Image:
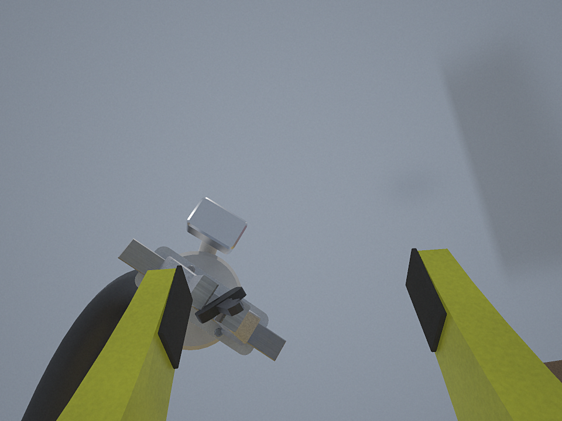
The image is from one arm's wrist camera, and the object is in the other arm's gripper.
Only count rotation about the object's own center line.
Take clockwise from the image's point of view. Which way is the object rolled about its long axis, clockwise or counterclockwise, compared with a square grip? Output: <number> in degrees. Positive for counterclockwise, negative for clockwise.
-25
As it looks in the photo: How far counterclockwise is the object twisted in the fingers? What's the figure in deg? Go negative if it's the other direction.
-25
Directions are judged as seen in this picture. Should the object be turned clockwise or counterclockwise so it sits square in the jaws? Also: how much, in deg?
25° counterclockwise
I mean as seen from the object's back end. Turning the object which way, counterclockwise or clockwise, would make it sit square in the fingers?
Clockwise
